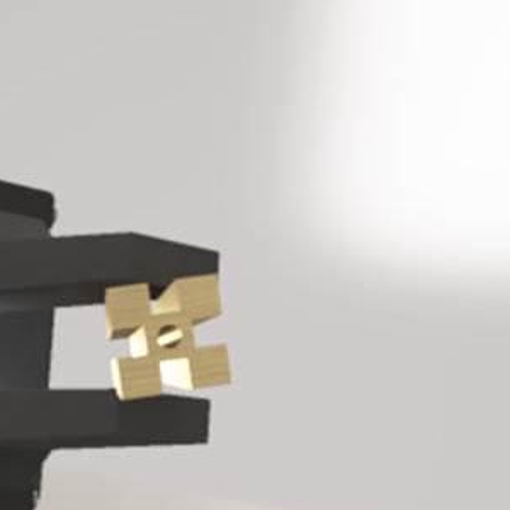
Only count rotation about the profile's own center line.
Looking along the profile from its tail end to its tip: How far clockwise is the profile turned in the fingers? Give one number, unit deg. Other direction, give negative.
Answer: 12
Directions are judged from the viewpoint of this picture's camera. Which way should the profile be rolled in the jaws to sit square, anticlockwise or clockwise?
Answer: clockwise
